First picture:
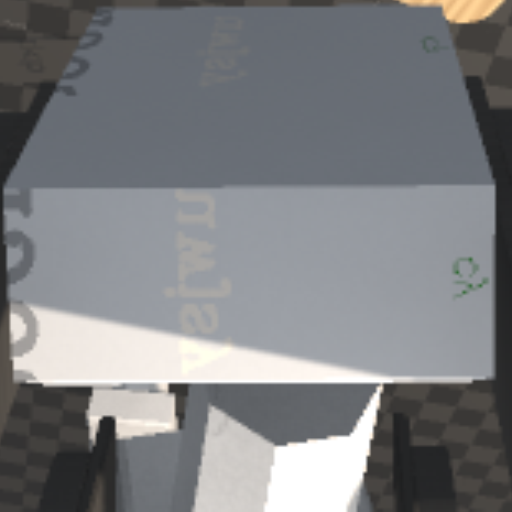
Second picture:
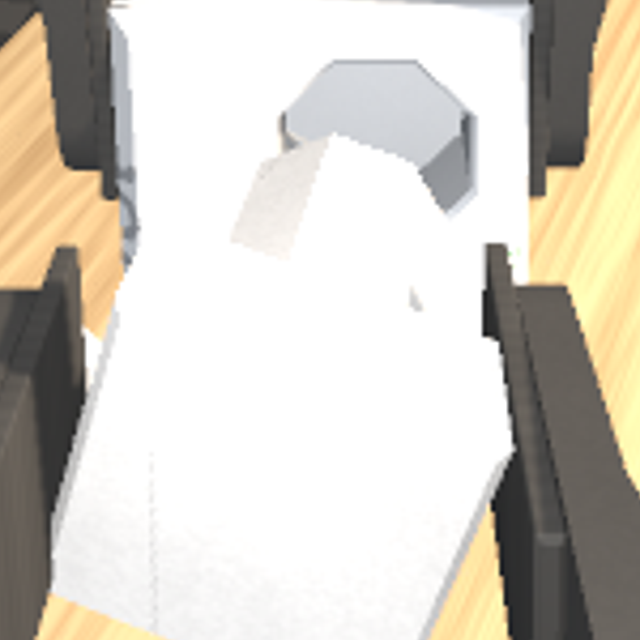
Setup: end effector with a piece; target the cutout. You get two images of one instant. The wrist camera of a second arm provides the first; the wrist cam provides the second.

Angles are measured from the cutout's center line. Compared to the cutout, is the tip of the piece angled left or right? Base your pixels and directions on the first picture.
Right.
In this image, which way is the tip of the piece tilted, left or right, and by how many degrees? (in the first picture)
Right, 9.4 degrees
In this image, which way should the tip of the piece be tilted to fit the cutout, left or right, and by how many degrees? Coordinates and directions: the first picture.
Left, 9.4 degrees
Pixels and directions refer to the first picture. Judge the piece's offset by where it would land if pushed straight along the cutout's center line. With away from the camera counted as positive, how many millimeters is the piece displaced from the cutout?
2 mm
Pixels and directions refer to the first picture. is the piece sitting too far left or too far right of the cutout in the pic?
too far left
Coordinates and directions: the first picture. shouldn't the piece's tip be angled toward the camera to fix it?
no
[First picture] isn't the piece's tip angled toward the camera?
yes
